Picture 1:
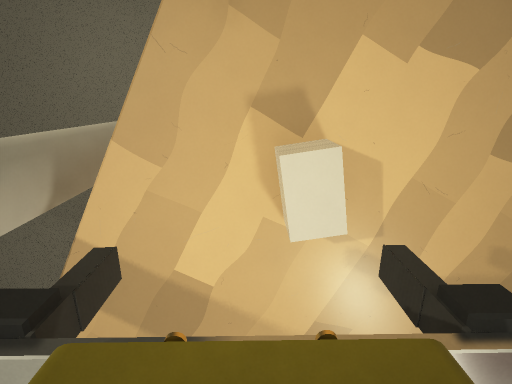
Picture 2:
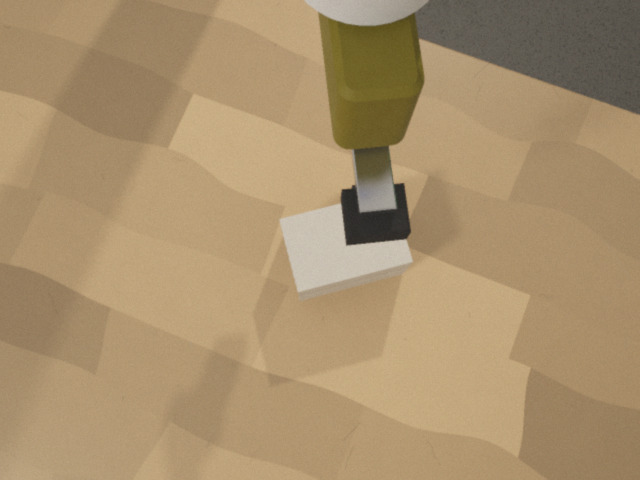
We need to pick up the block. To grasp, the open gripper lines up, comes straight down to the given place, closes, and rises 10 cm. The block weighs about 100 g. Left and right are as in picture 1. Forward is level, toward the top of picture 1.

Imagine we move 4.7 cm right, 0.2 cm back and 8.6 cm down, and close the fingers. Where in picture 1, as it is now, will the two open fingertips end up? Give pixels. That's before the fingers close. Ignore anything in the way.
[243, 197] and [395, 197]

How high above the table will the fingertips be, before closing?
4.7 cm

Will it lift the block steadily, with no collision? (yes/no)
no
